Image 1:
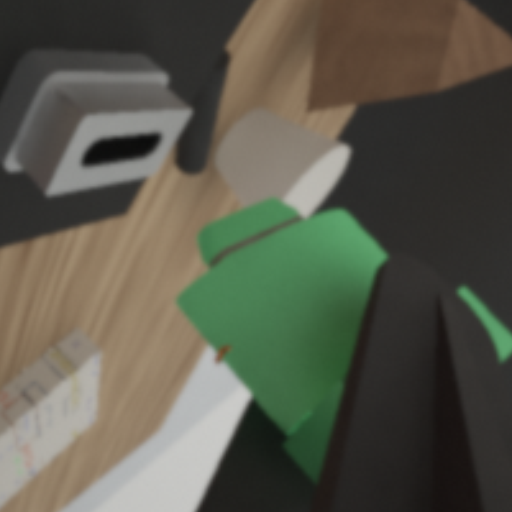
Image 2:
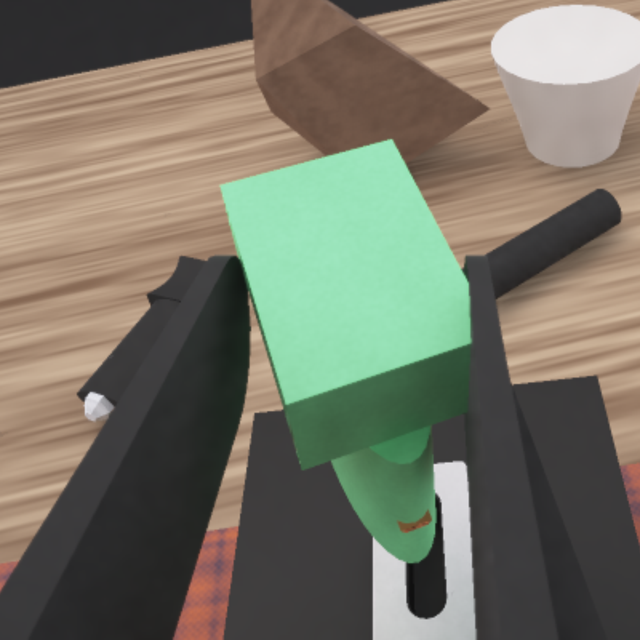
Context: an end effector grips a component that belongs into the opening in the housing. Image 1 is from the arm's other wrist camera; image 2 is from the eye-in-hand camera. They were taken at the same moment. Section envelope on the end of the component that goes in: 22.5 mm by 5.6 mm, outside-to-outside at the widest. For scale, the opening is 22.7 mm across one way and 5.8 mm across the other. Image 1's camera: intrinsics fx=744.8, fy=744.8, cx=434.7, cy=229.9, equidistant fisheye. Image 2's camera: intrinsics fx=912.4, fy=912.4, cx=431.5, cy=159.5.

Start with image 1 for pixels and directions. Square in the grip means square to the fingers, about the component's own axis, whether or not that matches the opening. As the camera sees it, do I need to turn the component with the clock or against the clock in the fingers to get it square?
with
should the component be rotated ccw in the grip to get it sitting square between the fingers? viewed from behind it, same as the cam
no
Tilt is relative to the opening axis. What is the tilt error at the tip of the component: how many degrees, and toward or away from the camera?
4° away from the camera
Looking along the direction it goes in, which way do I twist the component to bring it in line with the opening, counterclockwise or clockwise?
Twist it 18° clockwise.
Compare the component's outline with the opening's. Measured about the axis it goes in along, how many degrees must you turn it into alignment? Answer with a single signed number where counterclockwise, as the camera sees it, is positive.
-18 degrees
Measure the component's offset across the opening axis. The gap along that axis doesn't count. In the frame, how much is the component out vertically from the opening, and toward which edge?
4.4 mm, toward the top edge
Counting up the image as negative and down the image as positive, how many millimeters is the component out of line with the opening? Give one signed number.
-4.4 mm
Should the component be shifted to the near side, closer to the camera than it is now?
No
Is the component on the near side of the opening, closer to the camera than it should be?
Yes
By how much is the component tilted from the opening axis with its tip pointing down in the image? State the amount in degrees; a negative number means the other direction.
-7
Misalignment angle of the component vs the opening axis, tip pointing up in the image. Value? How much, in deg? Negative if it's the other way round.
7
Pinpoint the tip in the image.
(237, 218)
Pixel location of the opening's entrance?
(124, 148)
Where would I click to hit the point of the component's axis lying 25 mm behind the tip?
(334, 327)
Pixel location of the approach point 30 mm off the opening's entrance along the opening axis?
(240, 255)
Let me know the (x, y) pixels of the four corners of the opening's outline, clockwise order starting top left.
(92, 140), (165, 132), (151, 156), (78, 167)
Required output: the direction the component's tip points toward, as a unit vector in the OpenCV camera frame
[-0.69, -0.71, 0.17]
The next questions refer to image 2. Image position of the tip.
(373, 459)
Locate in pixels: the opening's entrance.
(424, 549)
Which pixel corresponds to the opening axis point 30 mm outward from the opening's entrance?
(401, 440)
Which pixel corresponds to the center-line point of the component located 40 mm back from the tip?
(351, 294)
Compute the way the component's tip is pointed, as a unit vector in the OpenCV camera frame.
[0.02, 0.73, 0.68]
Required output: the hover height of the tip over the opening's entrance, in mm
25.9 mm
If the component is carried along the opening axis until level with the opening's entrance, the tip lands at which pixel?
(396, 552)
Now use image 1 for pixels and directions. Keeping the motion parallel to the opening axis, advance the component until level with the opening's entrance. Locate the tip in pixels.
(136, 127)
